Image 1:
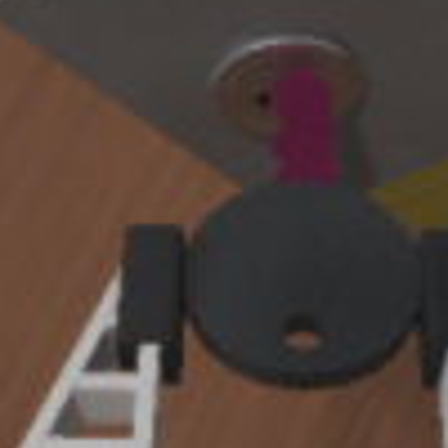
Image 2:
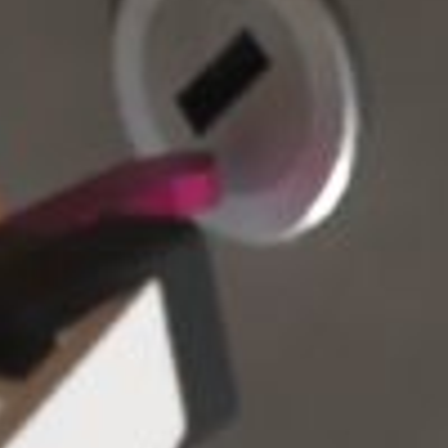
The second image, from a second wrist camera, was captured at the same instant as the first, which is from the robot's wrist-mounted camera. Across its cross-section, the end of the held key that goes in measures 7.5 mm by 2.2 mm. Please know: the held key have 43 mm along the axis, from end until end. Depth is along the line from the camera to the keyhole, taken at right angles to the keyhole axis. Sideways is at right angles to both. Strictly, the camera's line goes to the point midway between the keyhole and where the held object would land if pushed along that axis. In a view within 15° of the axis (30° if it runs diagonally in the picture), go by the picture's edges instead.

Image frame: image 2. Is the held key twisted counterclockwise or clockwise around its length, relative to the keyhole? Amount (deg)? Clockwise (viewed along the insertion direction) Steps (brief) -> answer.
Across its leading end, its midline runs from (200, 150) to (208, 186)
Matched to the keyhole, that would run from (193, 152) to (216, 183)
So it's rolled about 35° clockwise
Answer: 35° clockwise

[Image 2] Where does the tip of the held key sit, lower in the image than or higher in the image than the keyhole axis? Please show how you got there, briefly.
Leading end at (204, 168), keyhole at (222, 82)
Gap along the axis ≈ 1.5 mm
Pushed straight in, it lands at (219, 165)
Its miss has a component of 81.4 px down in the image
Scale that way ≈ 17.14 px/mm
Offset = 81.4 / 17.14 = 4.7 mm
Answer: lower

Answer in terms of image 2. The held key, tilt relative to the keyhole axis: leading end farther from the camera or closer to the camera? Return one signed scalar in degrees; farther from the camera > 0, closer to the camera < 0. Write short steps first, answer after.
If it were straight, the held key would be seen about 41° from end-on
It's seen about 38° from end-on
Its back end leans 41 - 38 = 3° closer to the camera, so its leading end points farther from the camera
Answer: 3

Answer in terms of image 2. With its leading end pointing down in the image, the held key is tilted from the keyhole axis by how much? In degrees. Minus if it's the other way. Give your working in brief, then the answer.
Leading end at (204, 168)
10 mm back along its center line: (112, 214)
If it were straight, that would be at (96, 189)
The difference has a component of 27.6 px down in the image
At about 18.52 px/mm, that's 27.6 / 18.52 = 1.5 mm
Its back end leans asin(1.5 / 10) = 9° that way, so its leading end points up in the image
Answer: -9
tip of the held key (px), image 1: (297, 73)
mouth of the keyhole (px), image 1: (286, 90)
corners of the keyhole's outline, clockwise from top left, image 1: (251, 98), (307, 71), (320, 82), (265, 109)
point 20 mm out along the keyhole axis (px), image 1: (303, 229)
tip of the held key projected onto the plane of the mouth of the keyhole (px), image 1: (296, 64)
